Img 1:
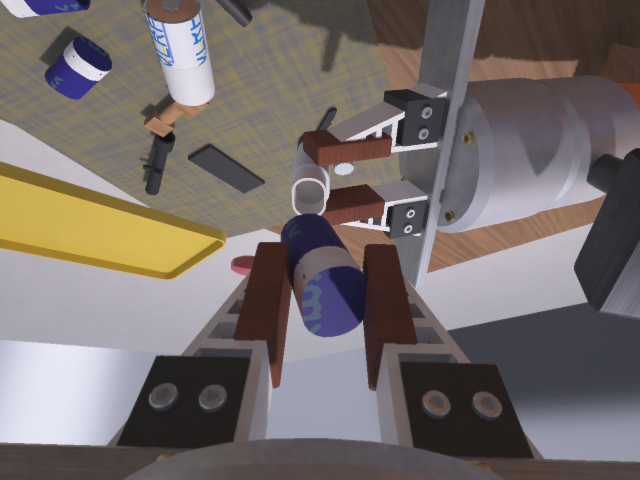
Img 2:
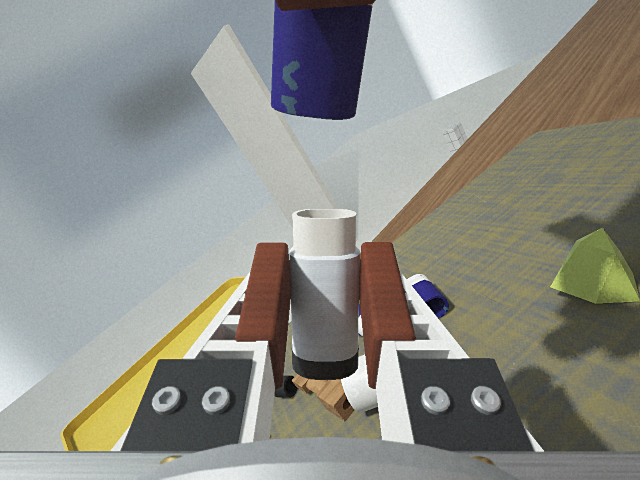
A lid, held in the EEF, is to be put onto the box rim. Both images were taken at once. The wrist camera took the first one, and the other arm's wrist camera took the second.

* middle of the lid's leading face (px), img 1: [306, 243]
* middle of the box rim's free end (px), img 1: [309, 198]
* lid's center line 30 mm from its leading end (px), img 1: [333, 298]
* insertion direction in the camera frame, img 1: [0.03, -0.56, 0.83]
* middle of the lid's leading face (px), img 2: [313, 109]
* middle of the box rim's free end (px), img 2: [324, 213]
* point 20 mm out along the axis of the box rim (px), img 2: [323, 132]
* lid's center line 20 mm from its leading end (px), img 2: [322, 11]
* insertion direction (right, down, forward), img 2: [0.01, 0.96, 0.27]
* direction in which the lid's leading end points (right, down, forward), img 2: [-0.11, 0.85, 0.52]
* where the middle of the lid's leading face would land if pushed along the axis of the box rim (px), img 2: [314, 213]
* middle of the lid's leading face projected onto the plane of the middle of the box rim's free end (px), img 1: [310, 204]
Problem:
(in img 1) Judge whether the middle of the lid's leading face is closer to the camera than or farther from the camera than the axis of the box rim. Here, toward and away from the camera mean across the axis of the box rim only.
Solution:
farther
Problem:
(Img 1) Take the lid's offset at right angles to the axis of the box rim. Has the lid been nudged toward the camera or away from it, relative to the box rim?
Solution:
Away from it
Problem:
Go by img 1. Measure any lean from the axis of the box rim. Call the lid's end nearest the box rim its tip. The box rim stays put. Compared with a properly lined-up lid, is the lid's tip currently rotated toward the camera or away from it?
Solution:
The tip is rotated 8.8° away from the camera.
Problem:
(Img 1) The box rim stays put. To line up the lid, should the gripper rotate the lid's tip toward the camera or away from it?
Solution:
Rotate the tip 8.8° toward the camera.
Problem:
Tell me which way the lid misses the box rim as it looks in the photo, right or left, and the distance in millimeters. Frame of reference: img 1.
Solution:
Right, 0.7 millimeters
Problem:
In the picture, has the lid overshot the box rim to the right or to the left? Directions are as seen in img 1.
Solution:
It has overshot to the right.
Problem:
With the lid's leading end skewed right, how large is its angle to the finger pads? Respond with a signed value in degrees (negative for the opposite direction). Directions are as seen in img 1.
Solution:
-15.9
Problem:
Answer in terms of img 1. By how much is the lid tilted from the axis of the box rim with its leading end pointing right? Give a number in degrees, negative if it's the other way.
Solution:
-15.1
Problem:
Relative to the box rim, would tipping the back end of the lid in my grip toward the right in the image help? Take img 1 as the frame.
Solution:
No
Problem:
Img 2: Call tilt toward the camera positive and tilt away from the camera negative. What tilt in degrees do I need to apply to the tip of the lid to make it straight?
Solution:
+16.1°
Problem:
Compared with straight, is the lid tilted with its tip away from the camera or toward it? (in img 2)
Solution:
It's tilted with its tip away from the camera.
